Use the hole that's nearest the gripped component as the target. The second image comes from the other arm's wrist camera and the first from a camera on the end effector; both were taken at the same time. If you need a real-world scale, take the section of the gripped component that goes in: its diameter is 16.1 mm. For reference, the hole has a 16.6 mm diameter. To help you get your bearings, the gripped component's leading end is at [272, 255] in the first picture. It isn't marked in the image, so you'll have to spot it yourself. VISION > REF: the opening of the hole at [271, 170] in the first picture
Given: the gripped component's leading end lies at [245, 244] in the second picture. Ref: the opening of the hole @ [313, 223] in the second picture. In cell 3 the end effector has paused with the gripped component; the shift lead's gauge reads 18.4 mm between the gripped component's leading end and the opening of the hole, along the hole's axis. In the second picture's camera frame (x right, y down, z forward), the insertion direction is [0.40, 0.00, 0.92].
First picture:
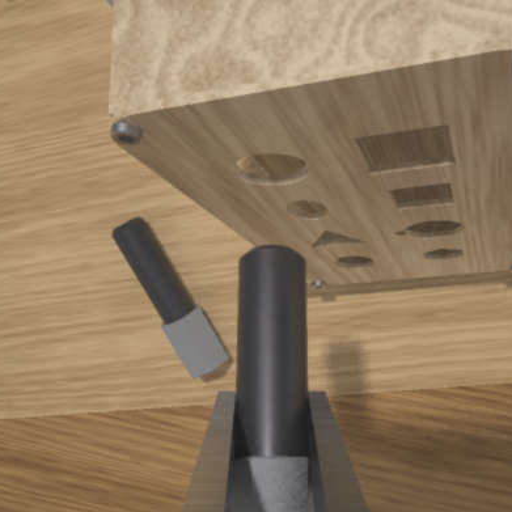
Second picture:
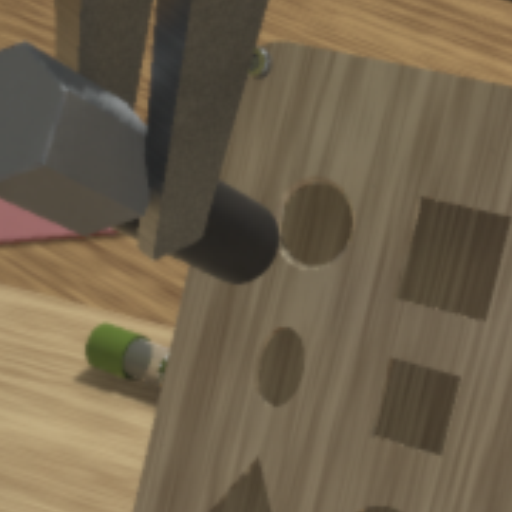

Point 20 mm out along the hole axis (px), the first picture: [271, 253]
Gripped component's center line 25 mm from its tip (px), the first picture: [272, 356]
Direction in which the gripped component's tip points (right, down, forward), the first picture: [-0.01, -0.95, 0.32]
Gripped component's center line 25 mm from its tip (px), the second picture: [179, 209]
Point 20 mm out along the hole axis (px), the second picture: [259, 209]
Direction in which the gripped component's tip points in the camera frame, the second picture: [0.32, 0.12, 0.94]
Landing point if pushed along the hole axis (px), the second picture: [295, 255]
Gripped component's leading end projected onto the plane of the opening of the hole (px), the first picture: [272, 182]
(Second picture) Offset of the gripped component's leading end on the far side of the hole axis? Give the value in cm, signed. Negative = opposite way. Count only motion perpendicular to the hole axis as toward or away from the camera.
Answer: 0.24
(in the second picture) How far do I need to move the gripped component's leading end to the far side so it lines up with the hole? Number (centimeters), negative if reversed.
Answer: -0.24
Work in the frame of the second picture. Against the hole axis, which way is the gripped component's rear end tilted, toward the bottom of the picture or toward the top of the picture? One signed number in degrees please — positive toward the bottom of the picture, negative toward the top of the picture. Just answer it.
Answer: -8
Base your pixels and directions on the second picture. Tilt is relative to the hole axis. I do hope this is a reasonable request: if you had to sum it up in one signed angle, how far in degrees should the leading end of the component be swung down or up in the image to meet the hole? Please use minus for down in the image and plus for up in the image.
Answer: +8°
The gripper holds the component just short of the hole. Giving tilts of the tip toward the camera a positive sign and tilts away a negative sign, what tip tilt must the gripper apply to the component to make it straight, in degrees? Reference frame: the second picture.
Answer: +2°
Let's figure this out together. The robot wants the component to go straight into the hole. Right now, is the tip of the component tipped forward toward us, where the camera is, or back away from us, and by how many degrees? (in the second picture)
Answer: Back away from us, 2 degrees.
